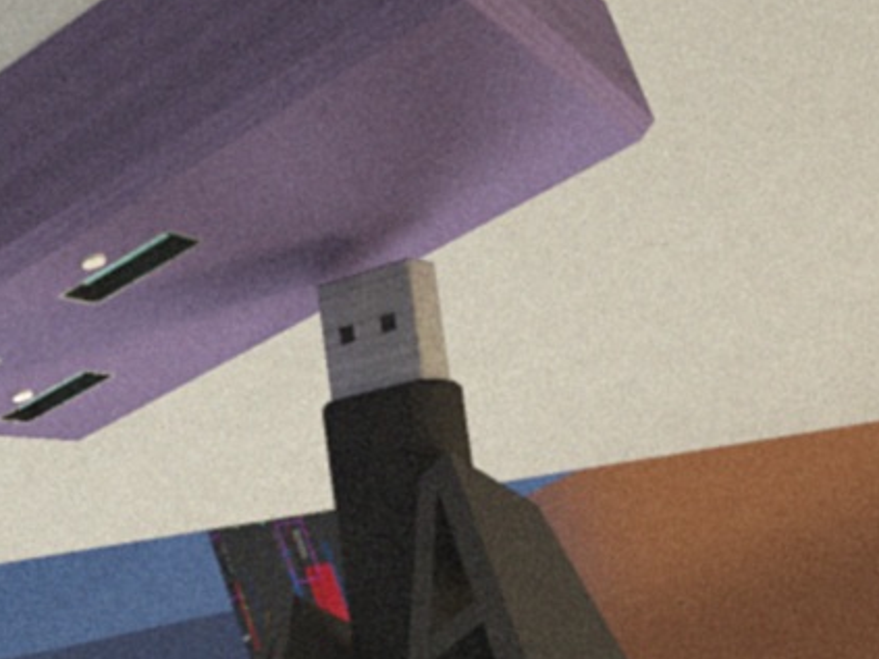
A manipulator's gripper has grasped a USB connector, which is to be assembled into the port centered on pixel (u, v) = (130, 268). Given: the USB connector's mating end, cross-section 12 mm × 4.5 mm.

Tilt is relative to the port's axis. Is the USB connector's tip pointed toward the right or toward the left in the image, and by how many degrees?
Toward the right, 12.0°
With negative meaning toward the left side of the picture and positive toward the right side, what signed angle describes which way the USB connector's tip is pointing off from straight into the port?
+12.0°
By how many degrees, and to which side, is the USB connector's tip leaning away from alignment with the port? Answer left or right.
12.0 degrees, right
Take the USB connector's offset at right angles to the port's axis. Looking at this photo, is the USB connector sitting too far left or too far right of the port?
It's sitting too far right.
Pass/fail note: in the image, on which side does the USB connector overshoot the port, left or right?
Right
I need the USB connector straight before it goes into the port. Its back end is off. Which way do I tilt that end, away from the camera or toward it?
Toward the camera.
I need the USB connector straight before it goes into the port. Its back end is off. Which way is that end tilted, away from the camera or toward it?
Away from the camera.
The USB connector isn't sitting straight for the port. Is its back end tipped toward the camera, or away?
Away
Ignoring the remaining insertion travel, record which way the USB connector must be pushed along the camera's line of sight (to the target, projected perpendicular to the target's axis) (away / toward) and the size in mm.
Toward, 15.1 mm
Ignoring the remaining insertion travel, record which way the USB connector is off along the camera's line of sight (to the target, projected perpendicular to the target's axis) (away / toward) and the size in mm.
Away, 15.1 mm
